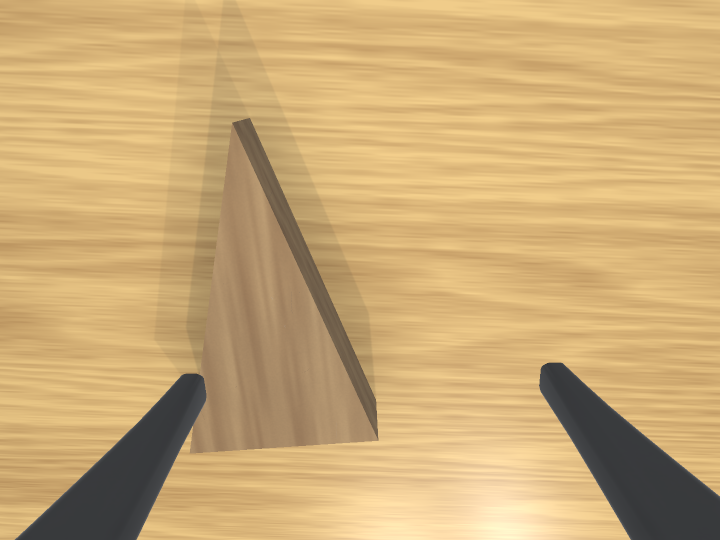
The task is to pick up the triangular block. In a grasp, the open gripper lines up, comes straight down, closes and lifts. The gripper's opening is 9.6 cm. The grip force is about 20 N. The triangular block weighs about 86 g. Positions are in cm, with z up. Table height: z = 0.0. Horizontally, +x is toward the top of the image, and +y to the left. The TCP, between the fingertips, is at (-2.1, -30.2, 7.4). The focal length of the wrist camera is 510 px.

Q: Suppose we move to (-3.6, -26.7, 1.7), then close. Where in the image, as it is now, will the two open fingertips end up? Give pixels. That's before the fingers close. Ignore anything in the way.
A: (163, 341) and (402, 333)

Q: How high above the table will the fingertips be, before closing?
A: 1.7 cm

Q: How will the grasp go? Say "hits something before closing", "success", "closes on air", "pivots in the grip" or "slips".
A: success

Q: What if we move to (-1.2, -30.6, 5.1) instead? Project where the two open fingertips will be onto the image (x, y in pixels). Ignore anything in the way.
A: (237, 324) and (534, 315)

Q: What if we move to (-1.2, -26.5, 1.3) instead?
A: (152, 281) and (396, 273)

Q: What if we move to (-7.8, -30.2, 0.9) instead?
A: (259, 418) and (475, 411)

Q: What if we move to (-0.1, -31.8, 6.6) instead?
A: (263, 312) and (596, 301)

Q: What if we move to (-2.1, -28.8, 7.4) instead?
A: (158, 386) and (492, 376)

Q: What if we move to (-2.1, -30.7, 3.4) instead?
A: (251, 326) and (518, 318)

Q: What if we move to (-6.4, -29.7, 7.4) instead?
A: (203, 503) and (508, 495)
